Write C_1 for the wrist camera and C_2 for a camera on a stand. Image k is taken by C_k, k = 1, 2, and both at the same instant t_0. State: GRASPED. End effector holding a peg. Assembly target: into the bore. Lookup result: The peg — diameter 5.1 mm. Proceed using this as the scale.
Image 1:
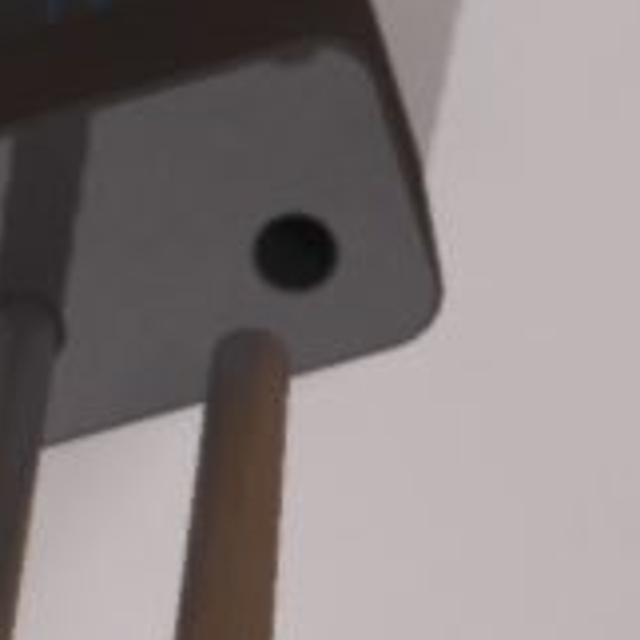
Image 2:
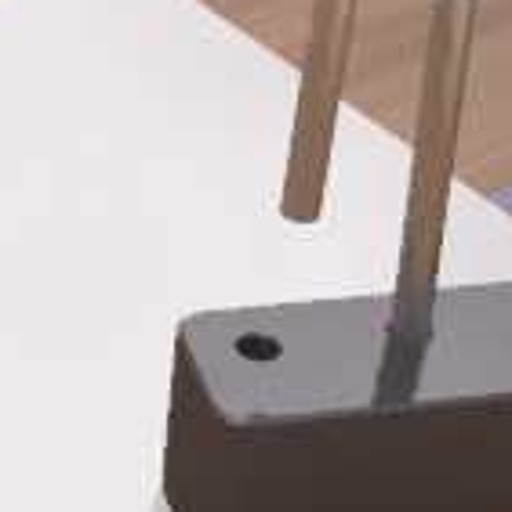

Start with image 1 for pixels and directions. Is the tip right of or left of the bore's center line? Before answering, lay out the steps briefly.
Tip at (250,364), bore at (295,253)
Gap along the axis ≈ 21.1 mm
Pushed straight in, it lands at (249,253)
Its miss has a component of 46.5 px left
Scale that way ≈ 14.58 px/mm
Offset = 46.5 / 14.58 = 3.2 mm
=> left
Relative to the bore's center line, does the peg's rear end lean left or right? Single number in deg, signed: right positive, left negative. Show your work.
Tip at (250,364)
30 mm back along its center line: (230,566)
If it were straight, that would be at (252,567)
The difference has a component of 21.6 px left
At about 18.66 px/mm, that's 21.6 / 18.66 = 1.2 mm
Its rear end leans asin(1.2 / 30) = 2° that way, so its tip points right
=> -2
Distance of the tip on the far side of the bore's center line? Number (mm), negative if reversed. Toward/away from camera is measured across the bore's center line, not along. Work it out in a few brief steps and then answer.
Image 1: tip at (250,364), bore at (295,253)
Image 2: tip at (300,212), bore at (258,346)
Let g be the gap along the axis, d the offset away from image 1's camera, and s the offset to the right in image 1
s ≈ -3.2 mm
In image 1 it looks 6.8 mm out along the axis: 0.33 g + 0.94 d + 0.02 s = 6.8
In image 2 it looks 17.0 mm out along the axis: 0.8 g + 0.6 d - 0.05 s = 17.0
Solving: g = 21.1 mm, d = -0.1 mm
=> -0.1
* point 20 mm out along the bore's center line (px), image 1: (301,358)
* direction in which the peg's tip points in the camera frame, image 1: [0.05, -0.27, 0.96]
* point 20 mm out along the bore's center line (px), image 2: (273,217)
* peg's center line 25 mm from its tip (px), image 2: (328,42)
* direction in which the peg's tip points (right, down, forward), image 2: [-0.08, 0.83, 0.55]
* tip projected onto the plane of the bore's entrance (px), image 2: (284,349)
